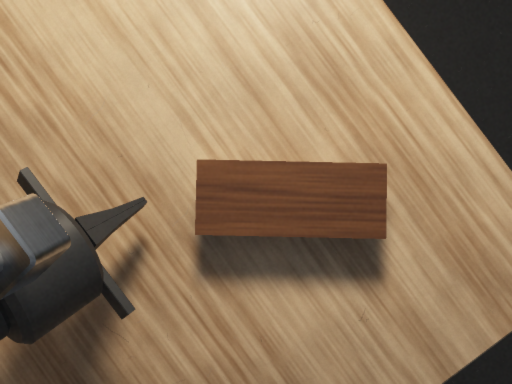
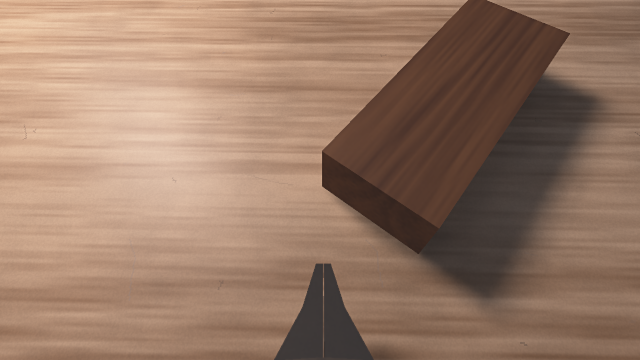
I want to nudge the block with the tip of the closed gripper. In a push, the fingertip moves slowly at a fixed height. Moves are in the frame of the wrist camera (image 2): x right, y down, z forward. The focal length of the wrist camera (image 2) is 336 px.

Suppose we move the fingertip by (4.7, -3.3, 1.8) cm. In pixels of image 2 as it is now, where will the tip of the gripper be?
(440, 178)

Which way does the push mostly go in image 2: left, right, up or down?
right

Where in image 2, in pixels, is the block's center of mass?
(449, 108)

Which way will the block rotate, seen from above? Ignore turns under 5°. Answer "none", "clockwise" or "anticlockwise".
anticlockwise

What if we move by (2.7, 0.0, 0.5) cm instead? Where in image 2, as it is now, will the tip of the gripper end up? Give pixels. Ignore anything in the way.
(398, 269)
